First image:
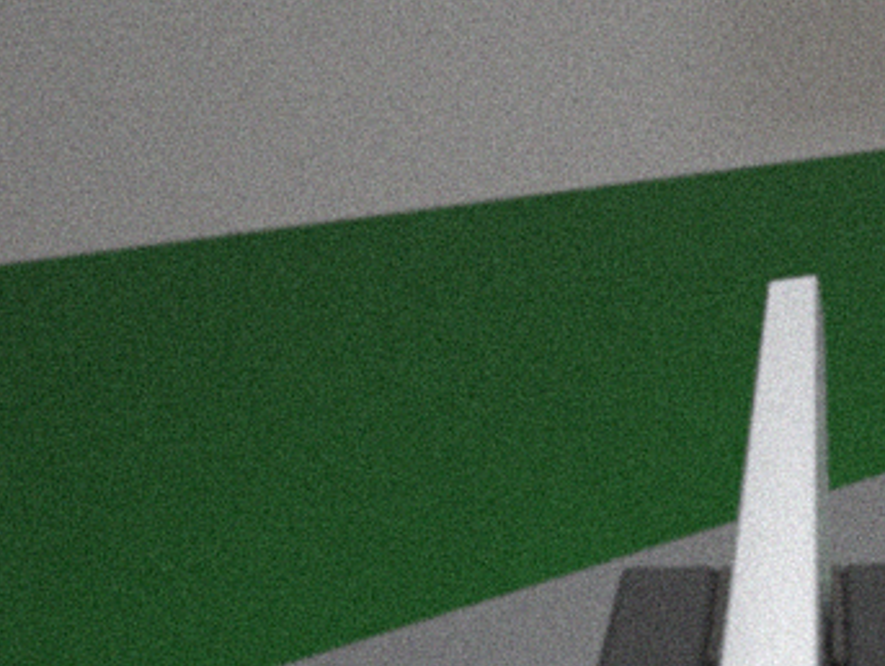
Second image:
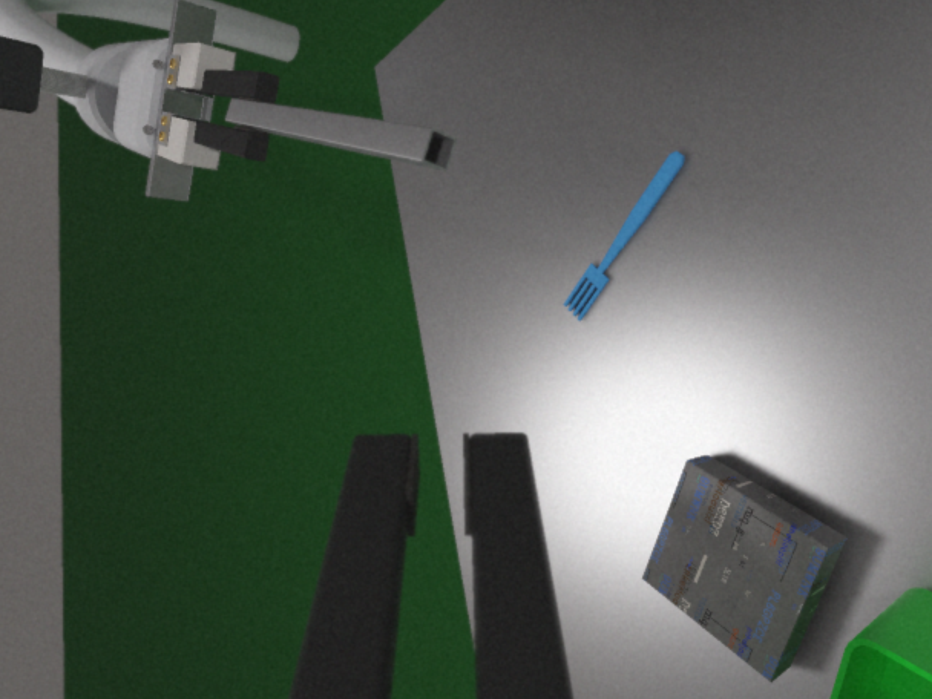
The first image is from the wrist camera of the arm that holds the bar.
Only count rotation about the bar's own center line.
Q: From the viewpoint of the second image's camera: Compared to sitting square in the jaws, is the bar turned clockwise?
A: yes
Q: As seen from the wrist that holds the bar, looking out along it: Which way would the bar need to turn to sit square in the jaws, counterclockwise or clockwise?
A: clockwise
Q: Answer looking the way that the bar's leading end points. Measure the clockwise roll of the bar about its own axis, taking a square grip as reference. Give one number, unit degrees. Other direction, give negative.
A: -8
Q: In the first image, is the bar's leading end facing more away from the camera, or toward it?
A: away
